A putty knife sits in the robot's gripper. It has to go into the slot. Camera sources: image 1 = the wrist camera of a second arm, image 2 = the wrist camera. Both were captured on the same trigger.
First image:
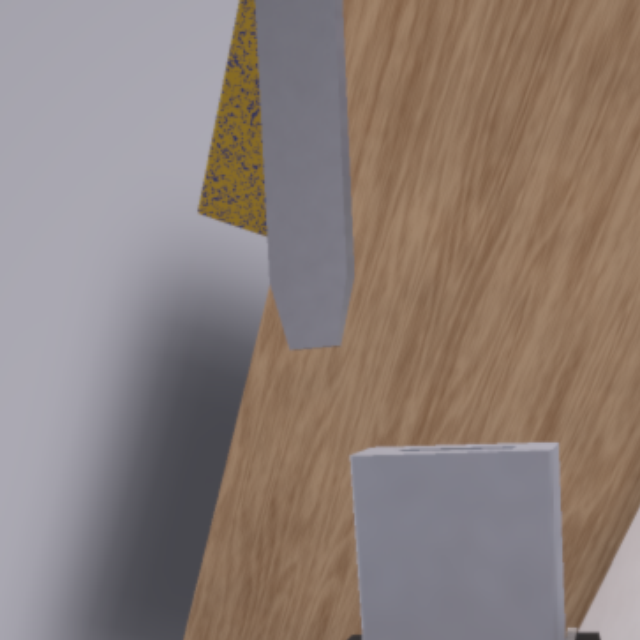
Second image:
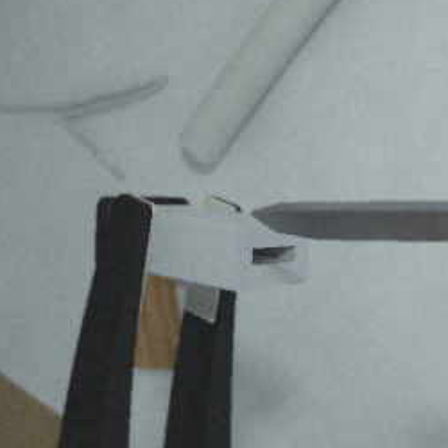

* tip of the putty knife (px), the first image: [314, 347]
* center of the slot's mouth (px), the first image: [457, 448]
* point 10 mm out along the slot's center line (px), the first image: [452, 359]
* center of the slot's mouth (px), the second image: [274, 255]
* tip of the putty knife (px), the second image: [263, 221]
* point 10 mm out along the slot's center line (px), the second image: [314, 261]
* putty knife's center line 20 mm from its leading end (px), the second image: [360, 222]
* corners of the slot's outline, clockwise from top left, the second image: [252, 248], [295, 245], [295, 261], [251, 265]
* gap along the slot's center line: 11.8 mm
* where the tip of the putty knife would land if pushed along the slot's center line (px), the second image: [214, 214]
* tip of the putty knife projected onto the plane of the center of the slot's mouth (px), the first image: [322, 447]
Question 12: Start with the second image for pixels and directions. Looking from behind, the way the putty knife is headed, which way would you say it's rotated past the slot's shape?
Clockwise.
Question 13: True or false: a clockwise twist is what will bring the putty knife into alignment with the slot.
False
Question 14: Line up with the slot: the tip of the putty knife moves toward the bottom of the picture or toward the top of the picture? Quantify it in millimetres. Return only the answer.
5.5 mm down
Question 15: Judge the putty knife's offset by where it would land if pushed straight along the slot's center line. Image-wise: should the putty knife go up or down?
Down
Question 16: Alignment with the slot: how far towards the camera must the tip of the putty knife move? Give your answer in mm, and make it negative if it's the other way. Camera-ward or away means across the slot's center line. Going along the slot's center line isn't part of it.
-18.5
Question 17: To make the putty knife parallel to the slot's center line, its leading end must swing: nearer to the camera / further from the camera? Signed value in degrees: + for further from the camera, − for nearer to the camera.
-1
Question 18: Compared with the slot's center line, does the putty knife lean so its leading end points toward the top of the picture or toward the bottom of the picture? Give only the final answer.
down
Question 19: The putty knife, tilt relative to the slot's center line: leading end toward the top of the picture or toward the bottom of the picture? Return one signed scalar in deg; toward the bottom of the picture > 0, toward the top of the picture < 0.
6
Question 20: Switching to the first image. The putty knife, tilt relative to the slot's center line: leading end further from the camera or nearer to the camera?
nearer
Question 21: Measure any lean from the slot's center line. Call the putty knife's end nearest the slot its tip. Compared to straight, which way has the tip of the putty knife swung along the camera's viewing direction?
Toward the camera
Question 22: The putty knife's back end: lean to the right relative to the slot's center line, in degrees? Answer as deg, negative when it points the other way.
1
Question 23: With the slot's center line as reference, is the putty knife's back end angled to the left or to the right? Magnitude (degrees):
1 deg right
